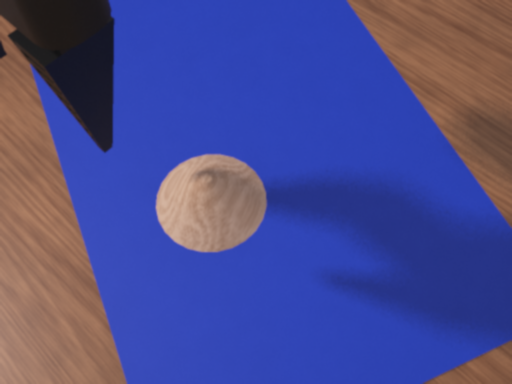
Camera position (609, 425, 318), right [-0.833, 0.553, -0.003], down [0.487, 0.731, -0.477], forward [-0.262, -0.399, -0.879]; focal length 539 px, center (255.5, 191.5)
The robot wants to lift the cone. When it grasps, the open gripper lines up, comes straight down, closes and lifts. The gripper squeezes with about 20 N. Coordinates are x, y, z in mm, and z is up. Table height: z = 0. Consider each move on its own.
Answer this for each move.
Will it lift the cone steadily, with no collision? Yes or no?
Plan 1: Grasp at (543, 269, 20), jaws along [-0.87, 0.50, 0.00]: No
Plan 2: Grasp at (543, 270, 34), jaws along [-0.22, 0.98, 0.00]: No
